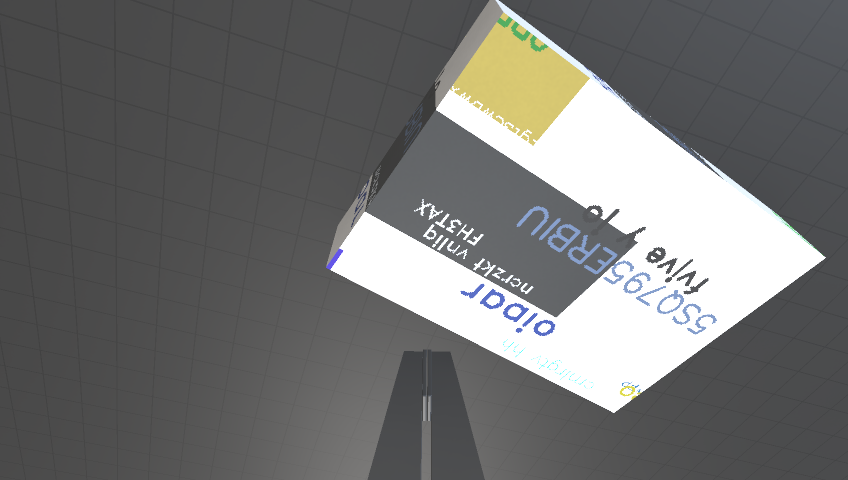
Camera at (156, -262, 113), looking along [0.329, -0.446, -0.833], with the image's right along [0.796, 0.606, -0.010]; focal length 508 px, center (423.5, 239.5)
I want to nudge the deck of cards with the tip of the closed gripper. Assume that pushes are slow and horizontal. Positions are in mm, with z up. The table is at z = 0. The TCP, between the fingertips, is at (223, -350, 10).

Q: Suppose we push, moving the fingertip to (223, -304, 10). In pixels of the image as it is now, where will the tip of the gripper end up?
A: (541, 258)

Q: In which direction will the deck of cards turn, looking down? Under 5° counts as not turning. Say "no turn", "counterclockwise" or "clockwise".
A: no turn
